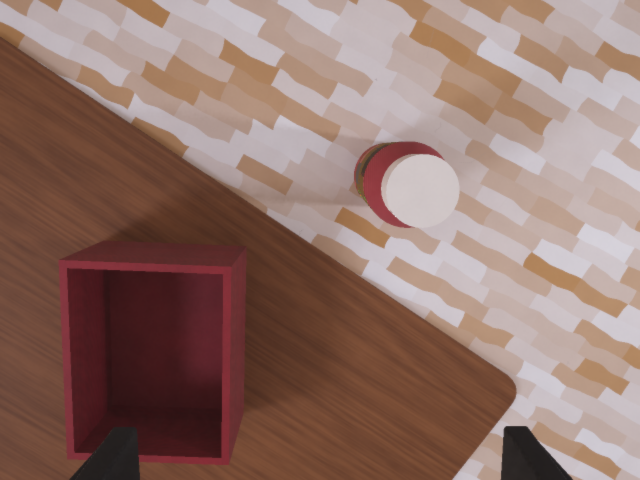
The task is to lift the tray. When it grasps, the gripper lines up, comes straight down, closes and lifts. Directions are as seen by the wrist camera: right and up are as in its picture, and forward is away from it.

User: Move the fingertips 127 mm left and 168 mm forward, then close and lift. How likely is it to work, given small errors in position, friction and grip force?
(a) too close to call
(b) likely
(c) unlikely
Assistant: b
